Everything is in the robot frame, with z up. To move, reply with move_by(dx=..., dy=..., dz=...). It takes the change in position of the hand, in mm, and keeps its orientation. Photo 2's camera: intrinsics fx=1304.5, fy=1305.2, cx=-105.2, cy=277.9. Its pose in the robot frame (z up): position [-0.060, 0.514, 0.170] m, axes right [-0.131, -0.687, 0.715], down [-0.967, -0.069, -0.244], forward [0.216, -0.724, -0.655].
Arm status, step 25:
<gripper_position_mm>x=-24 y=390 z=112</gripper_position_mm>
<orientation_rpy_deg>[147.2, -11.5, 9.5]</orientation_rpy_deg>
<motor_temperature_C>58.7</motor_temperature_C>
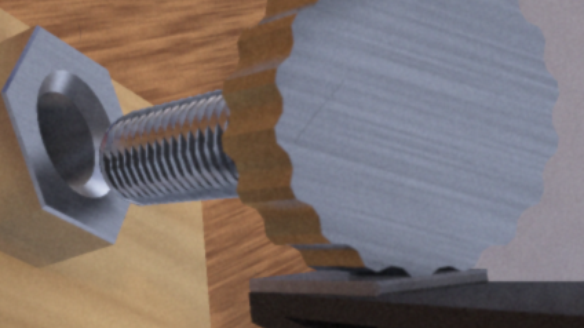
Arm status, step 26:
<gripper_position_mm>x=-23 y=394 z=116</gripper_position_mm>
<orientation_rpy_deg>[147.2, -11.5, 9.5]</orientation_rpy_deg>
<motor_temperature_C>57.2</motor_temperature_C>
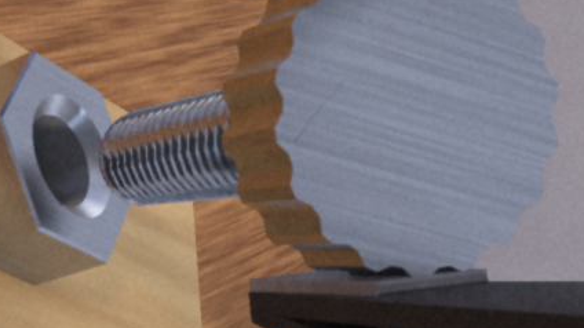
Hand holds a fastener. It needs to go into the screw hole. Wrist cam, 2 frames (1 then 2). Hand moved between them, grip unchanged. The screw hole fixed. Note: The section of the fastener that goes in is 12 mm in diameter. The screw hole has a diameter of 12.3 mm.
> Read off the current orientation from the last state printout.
[147.2, -11.5, 9.5]
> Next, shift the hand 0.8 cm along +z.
move_by(dx=0, dy=0, dz=8)
